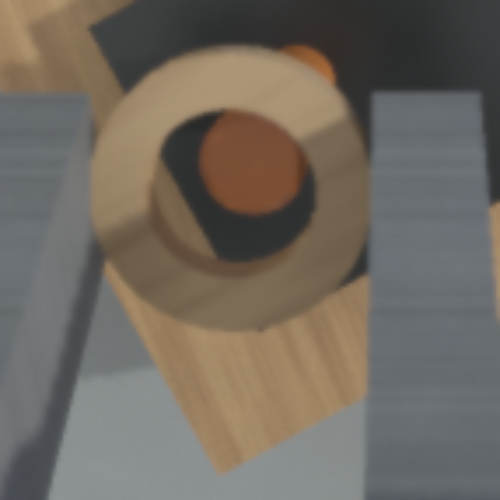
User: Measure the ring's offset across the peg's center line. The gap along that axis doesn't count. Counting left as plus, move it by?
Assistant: -1.2 mm

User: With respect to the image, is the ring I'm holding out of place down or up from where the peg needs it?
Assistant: down

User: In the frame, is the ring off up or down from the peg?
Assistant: down
